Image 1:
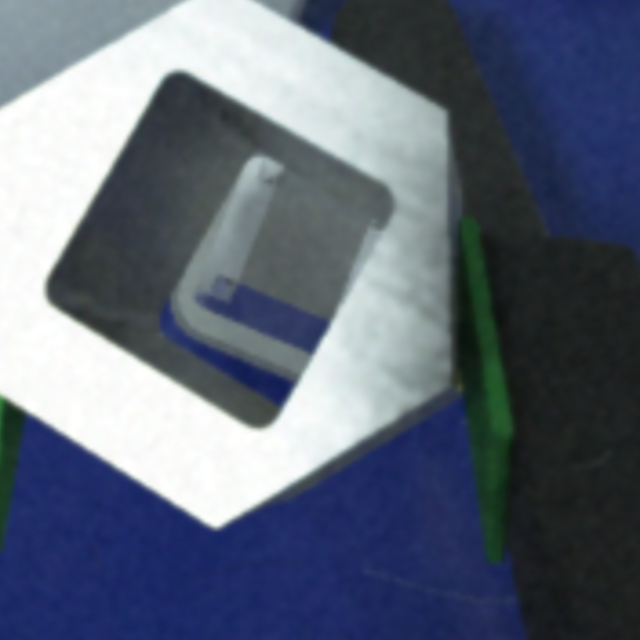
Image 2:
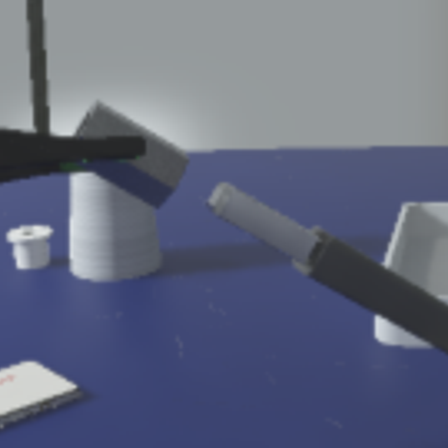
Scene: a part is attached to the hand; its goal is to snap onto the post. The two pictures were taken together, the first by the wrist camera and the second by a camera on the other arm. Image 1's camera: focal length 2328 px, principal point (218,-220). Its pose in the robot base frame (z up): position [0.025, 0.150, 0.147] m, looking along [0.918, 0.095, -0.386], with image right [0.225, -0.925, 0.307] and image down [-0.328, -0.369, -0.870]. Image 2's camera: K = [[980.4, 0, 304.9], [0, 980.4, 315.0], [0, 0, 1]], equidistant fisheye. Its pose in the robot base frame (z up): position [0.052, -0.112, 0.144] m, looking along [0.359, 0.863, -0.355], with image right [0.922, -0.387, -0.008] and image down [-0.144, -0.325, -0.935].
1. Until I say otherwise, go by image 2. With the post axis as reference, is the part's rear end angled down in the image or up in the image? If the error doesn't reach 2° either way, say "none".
none

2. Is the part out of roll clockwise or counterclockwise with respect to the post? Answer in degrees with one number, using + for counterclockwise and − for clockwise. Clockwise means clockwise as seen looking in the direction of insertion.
-7.9

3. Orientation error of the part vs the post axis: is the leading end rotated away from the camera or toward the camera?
toward

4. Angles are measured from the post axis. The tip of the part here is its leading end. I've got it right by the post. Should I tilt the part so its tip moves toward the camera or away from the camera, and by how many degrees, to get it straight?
Tip away from the camera, 6.6°
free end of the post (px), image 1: (303,253)
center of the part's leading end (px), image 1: (290,290)
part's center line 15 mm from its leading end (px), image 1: (259,271)
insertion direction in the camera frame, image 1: [0.01, 0.22, 0.98]
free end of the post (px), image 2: (215,195)
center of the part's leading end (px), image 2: (172,180)
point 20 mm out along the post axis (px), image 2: (157,162)
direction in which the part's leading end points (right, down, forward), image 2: [0.81, 0.44, 0.39]
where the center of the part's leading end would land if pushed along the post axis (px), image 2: (211,202)
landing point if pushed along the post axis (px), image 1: (286,292)

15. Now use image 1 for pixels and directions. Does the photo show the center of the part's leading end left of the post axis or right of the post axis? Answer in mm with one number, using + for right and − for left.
-0.9

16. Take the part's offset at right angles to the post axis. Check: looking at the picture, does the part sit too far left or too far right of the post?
Too far left
